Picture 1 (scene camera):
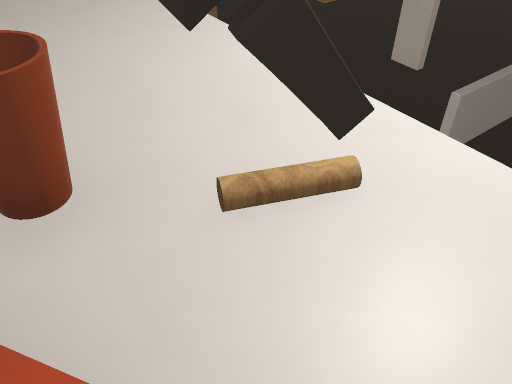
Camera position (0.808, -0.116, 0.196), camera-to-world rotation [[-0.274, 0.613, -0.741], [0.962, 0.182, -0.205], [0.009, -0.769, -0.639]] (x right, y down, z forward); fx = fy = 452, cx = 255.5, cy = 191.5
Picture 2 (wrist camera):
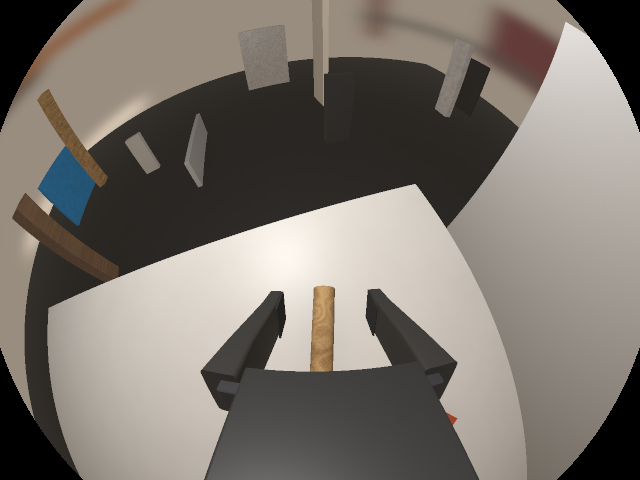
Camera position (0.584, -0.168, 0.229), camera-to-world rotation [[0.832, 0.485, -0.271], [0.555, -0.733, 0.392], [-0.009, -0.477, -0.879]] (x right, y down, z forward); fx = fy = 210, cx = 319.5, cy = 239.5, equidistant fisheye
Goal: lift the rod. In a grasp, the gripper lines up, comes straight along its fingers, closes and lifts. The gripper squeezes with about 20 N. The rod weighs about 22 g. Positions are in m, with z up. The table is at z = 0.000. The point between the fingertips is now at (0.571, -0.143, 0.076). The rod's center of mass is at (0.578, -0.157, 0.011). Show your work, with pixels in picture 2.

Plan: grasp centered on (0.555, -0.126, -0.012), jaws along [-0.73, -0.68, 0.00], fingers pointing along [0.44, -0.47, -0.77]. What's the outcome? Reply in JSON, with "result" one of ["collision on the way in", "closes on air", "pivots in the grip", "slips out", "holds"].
Open fingertips: (295, 304) and (346, 295)
Their height above the table: -0.012 m
Way in: a finger hits the table at (345, 273).
Answer: {"result": "collision on the way in"}
